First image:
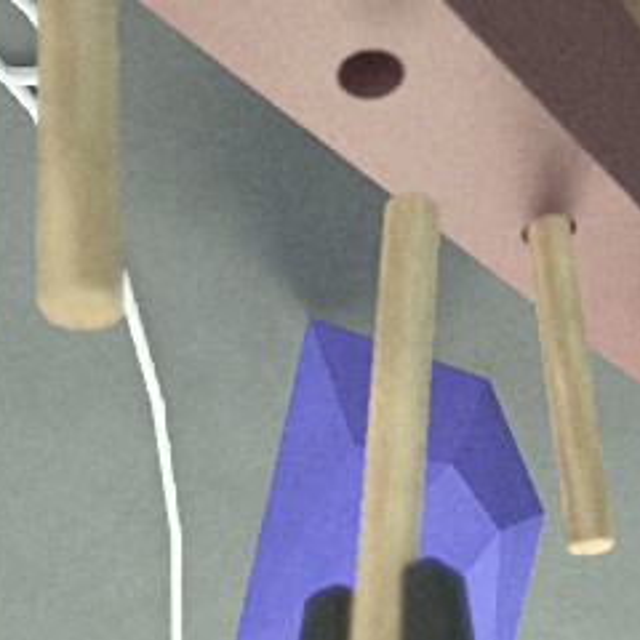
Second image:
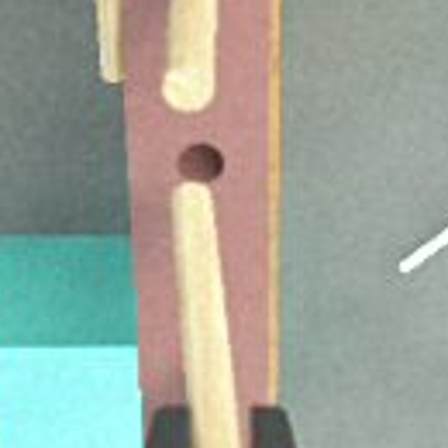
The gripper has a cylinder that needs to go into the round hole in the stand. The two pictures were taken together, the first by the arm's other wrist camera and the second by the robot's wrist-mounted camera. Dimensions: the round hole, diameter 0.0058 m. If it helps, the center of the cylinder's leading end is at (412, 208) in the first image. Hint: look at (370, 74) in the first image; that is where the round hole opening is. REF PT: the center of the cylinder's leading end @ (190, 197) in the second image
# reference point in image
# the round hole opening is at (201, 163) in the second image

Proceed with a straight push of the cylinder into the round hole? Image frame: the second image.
Not yet. Tilt the cylinder's tail end 5 deg left and 7 deg towards the camera, pivoting on its tip. Shift the cylinder 1.1 mm right and 2.9 mm away from the camera. Then guide it straight in.
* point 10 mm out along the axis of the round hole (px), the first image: (380, 178)
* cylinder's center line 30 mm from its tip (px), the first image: (389, 547)
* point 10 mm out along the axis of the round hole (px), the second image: (199, 210)
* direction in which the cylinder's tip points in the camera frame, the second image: [-0.08, -0.58, 0.81]
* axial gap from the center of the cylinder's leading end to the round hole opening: 11.8 mm
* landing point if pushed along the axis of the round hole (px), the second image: (193, 142)
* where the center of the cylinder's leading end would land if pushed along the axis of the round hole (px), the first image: (400, 88)
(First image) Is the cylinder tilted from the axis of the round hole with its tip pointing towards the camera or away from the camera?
away
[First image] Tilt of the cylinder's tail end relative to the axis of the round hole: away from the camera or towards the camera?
towards
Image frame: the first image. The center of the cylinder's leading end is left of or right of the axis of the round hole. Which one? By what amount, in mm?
right, 2.4 mm
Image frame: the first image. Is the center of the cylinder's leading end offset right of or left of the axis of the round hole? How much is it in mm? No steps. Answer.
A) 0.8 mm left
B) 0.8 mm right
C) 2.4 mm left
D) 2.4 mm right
D
